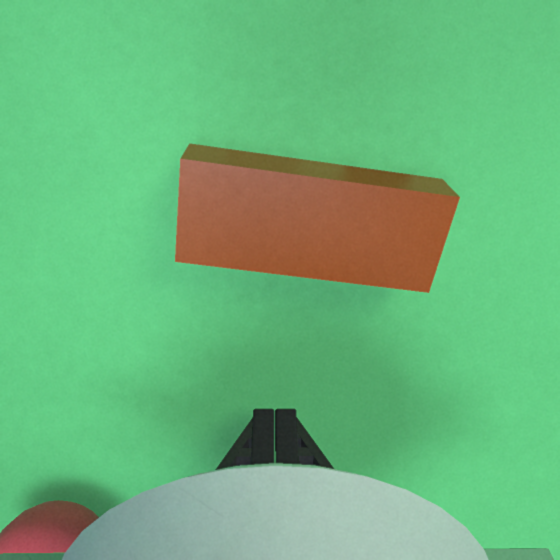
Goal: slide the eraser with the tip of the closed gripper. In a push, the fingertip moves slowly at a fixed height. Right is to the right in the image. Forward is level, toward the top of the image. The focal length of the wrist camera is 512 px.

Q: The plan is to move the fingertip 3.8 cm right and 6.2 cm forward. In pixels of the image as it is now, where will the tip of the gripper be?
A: (444, 211)

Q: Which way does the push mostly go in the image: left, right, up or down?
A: up

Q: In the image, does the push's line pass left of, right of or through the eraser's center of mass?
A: Right of it

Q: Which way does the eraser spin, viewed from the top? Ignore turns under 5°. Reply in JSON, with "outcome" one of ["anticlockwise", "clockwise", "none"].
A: {"outcome": "anticlockwise"}

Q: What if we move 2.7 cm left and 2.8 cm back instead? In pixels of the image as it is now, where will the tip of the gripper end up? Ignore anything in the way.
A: (186, 489)
